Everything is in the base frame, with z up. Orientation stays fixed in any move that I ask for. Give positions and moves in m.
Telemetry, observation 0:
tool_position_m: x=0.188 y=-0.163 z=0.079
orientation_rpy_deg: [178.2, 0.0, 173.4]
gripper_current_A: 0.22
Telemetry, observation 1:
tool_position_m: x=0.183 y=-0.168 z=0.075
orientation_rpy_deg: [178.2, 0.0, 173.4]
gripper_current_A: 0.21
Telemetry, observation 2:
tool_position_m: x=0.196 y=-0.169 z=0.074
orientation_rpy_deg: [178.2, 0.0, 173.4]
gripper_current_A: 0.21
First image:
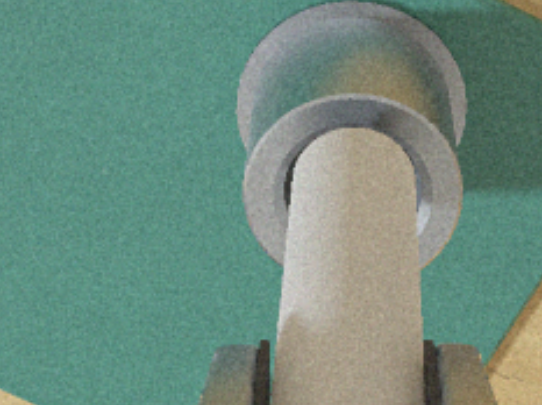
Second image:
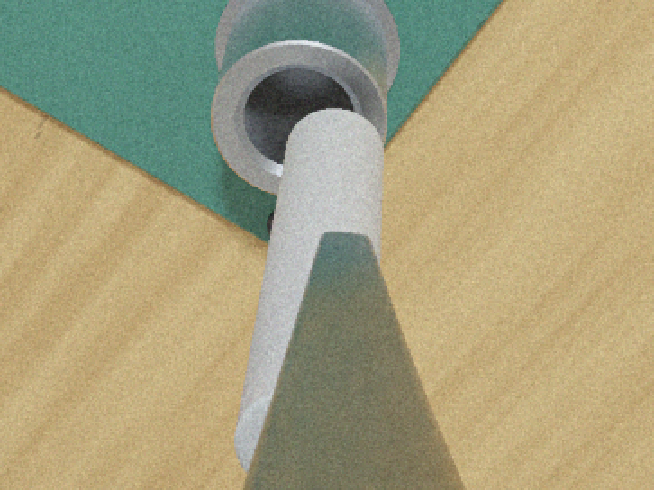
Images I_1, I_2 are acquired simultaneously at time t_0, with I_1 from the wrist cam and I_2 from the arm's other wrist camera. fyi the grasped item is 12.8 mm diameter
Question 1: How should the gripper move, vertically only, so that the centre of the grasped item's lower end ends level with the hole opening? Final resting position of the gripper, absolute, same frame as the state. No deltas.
x=0.196 y=-0.169 z=0.067
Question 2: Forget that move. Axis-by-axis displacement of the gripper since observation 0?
x=0.008 y=-0.006 z=-0.005
